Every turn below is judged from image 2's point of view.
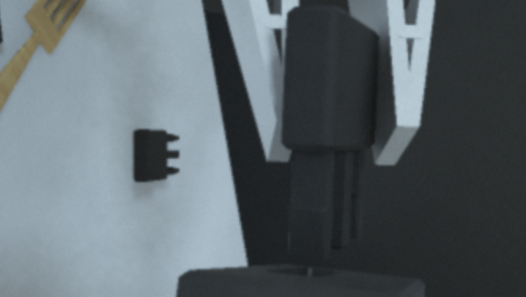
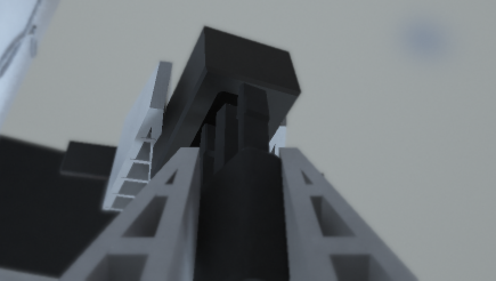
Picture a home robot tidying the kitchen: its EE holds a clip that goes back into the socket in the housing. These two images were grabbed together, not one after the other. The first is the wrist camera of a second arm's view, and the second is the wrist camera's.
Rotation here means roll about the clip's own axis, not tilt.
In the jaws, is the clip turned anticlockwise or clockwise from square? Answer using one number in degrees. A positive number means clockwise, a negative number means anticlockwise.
+30

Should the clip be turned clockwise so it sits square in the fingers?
No
